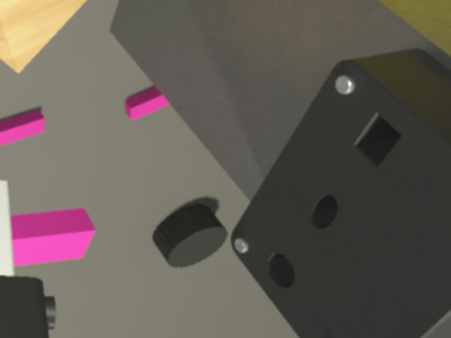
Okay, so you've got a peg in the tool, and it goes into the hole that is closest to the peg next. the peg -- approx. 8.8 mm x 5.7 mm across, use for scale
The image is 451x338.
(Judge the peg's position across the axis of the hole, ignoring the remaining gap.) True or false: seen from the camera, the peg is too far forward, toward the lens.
True
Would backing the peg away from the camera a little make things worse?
No
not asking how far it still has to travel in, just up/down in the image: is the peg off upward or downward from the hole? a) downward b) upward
a
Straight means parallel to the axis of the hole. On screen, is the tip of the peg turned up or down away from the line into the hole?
down
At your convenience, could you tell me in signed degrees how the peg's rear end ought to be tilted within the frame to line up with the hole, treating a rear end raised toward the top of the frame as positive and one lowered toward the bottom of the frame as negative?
-5°
